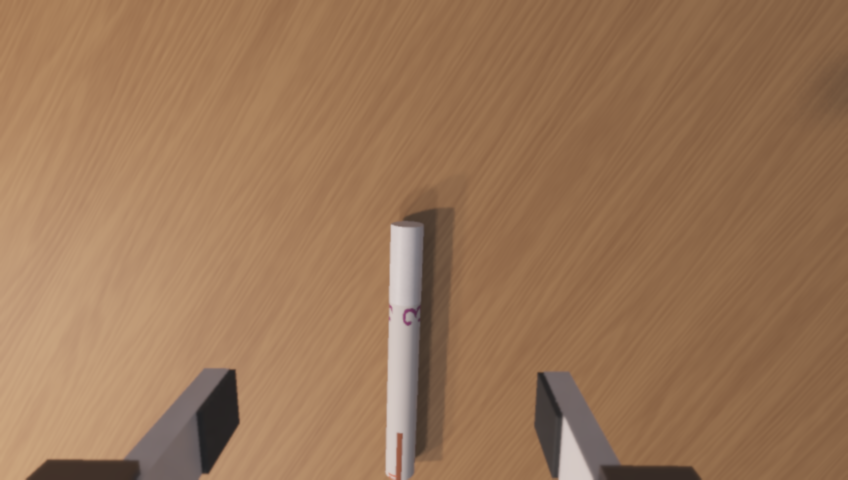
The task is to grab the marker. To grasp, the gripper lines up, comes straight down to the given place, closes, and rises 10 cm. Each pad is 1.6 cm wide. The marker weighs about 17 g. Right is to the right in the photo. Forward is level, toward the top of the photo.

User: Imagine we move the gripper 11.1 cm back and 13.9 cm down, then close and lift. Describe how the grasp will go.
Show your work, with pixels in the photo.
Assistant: Open fingertips: (338, 450) and (476, 452)
Their height above the table: 0.3 cm
Way in: clear.
The fingers overlap it by 1.3 cm from their tips.
Width at the pads: 1.5 cm
Once gripped, the pads press on it head-on.
Weight: about 17 g
Center of mass: (403, 353), 6.2 cm horizontally from the middle of where it's gripped
The pads can hold that.
Answer: It's held firmly, and lifts cleanly.

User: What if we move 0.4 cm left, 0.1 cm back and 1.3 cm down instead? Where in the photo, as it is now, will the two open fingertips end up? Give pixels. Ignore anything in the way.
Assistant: (239, 374) and (510, 377)
